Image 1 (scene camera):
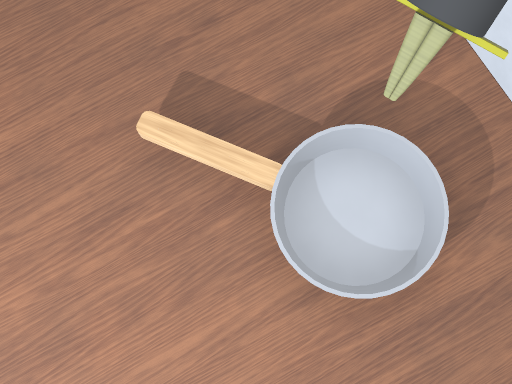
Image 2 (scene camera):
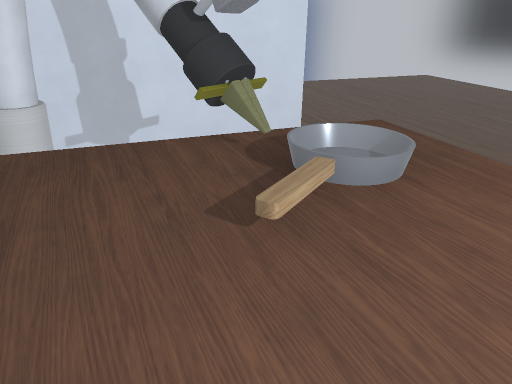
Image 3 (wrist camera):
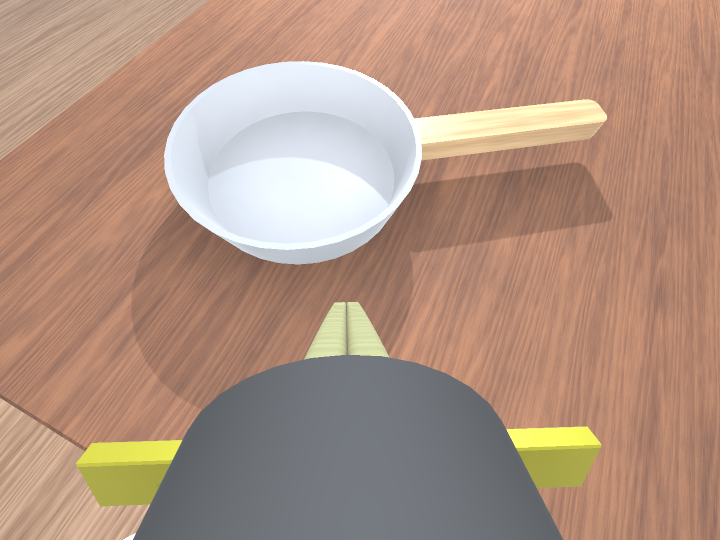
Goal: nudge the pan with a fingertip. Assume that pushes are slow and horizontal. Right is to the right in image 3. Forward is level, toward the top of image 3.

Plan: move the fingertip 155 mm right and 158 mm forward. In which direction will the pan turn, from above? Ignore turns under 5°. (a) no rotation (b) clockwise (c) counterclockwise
c
